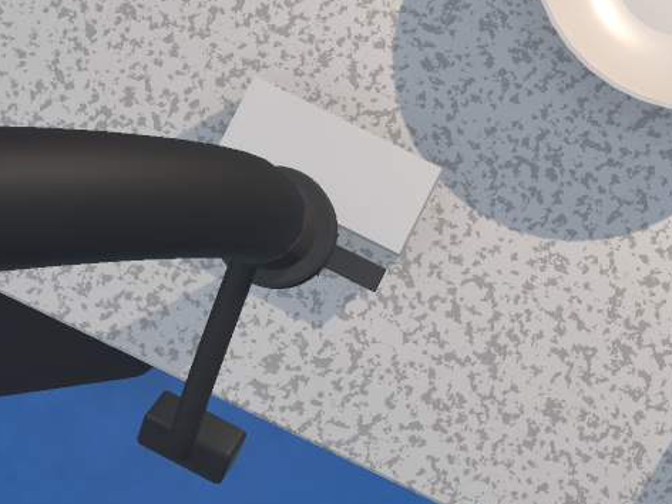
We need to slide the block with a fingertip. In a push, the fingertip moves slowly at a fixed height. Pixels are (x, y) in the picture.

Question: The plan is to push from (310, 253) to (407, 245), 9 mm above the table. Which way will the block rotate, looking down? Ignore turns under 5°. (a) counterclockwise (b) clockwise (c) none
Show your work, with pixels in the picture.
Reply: In the picture, it goes mostly right.
The center of mass is at (328, 167).
The push's line passes below the center of mass.
Pushing right, below the center of mass, turns it counterclockwise.
Answer: a
